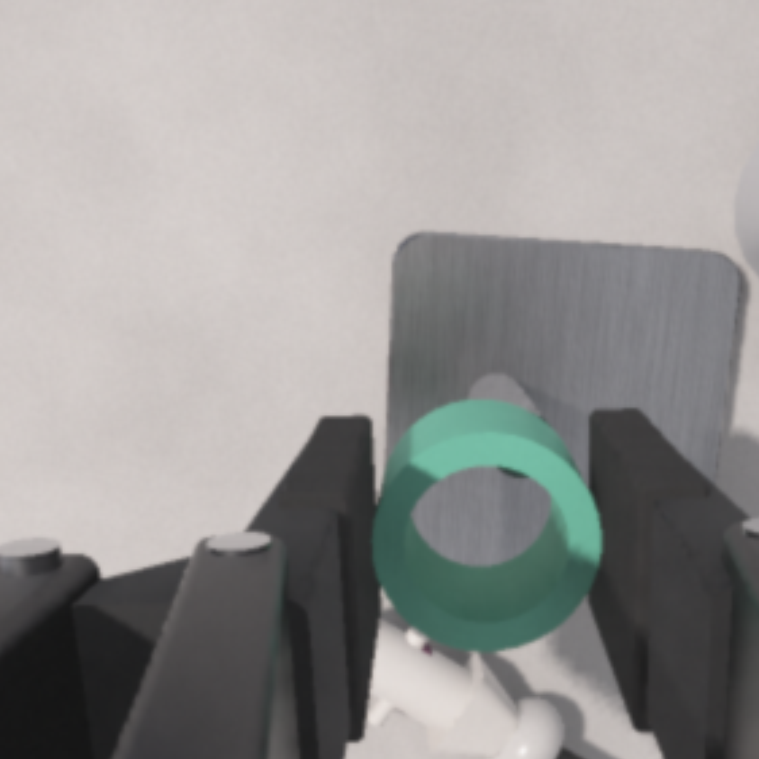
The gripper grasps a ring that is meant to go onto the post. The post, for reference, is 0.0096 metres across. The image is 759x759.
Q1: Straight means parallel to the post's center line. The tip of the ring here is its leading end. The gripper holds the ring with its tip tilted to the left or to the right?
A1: The tip is tilted to the right.
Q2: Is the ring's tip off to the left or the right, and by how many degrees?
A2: The right, 3°
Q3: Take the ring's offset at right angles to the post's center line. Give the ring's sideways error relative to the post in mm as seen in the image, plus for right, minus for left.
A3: -7.2 mm
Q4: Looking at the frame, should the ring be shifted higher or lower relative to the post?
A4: Higher
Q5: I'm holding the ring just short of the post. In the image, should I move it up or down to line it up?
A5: up
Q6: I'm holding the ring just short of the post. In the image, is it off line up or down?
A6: down
